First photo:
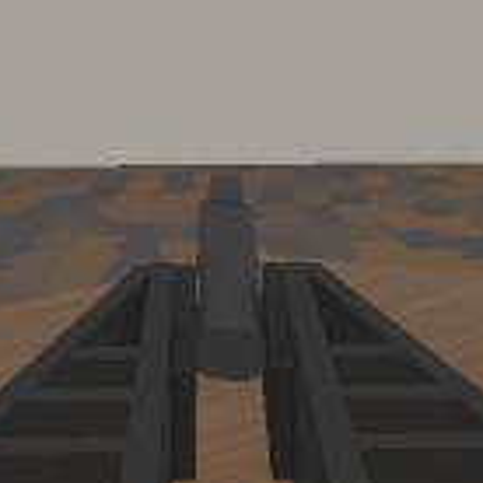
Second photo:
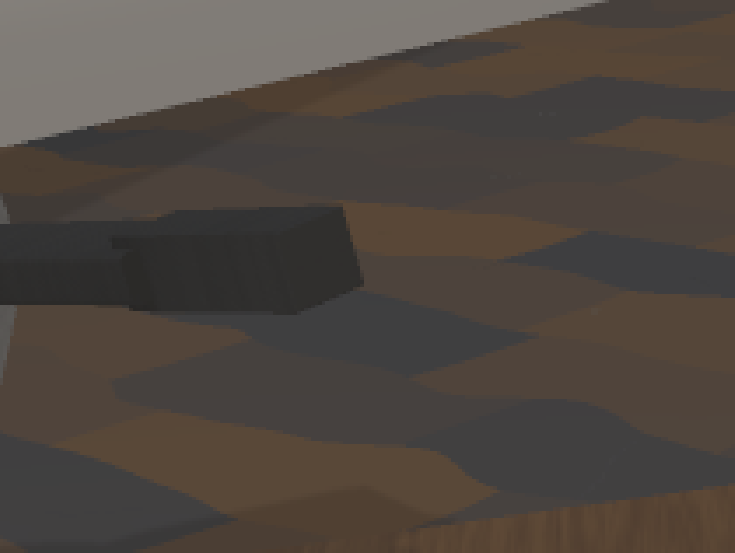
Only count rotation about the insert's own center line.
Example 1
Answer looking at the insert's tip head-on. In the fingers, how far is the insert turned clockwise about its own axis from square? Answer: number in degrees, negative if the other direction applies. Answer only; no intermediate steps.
-6
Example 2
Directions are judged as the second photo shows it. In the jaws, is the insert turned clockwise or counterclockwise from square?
Counterclockwise
